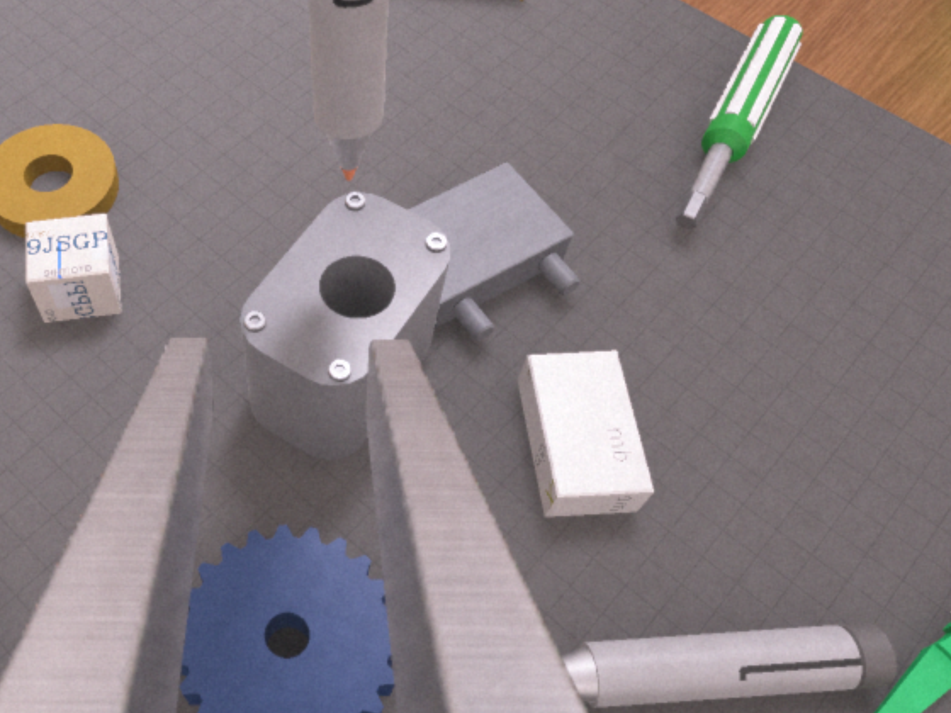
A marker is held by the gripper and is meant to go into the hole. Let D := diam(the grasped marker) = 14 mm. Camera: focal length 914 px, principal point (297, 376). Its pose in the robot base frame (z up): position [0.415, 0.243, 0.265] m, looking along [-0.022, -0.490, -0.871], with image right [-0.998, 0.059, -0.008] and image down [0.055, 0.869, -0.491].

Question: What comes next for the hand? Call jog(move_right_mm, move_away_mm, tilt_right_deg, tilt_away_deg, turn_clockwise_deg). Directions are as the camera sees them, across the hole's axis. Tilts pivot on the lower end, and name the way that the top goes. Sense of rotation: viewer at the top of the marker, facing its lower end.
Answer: jog(3.6, -10.0, 3, 1, 0)

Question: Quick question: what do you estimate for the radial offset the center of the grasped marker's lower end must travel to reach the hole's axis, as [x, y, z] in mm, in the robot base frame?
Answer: [-2.1, 10.4, 0.0]

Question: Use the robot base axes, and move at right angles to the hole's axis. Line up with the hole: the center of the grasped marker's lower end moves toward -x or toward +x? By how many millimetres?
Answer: -x, 2.1 mm

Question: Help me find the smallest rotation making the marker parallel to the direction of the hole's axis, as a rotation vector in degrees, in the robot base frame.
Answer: [0, -3, 0]

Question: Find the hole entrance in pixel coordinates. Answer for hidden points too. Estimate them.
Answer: (357, 286)

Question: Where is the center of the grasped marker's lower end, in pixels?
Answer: (349, 178)

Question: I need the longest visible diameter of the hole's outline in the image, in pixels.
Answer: 77 px

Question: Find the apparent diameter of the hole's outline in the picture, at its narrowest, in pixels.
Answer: 62 px

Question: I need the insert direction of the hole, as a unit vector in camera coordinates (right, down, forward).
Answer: [0.01, 0.49, 0.87]

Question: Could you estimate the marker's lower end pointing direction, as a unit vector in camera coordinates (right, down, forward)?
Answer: [0.05, 0.48, 0.87]

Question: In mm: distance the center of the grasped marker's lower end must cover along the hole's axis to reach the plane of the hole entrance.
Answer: 26.6 mm

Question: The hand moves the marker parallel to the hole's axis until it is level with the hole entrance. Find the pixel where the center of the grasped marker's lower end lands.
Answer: (344, 252)
